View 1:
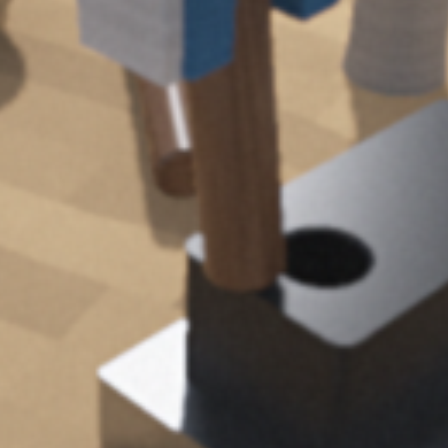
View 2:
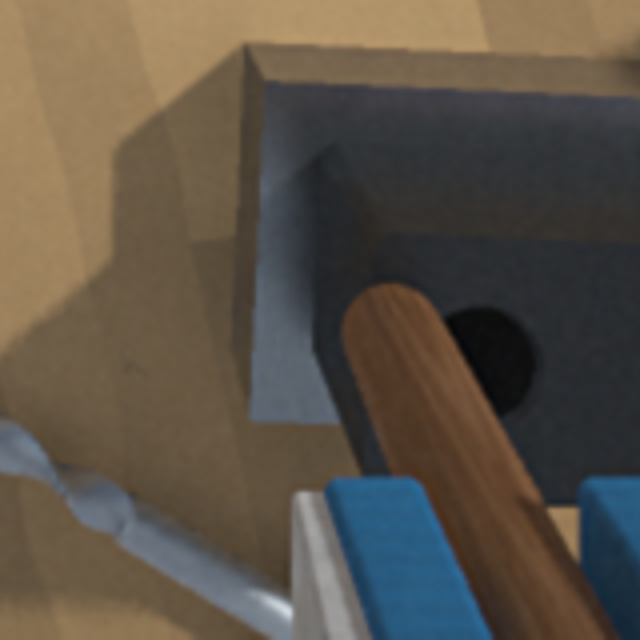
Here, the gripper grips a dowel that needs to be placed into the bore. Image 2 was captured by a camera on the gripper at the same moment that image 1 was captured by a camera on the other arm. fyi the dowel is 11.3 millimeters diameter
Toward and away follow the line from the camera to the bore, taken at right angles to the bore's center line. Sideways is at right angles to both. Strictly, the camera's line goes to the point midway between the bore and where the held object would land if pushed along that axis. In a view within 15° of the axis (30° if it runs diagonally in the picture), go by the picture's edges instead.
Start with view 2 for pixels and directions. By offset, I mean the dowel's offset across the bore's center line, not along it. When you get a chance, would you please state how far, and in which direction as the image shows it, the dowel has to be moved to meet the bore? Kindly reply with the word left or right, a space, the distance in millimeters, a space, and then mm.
right 6.8 mm
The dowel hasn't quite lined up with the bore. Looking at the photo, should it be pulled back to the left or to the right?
It should be pulled back to the right.
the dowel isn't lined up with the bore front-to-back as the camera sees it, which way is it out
forward, toward the camera
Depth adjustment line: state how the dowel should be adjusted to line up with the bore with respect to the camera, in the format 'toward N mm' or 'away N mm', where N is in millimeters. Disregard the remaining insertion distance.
away 9.6 mm
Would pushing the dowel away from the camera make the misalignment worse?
No
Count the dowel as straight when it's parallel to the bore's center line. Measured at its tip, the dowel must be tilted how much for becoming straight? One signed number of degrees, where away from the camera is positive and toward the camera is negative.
-6°
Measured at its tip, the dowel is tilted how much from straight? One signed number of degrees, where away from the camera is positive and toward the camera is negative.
+6°
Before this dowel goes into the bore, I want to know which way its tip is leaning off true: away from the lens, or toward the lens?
Away from the lens
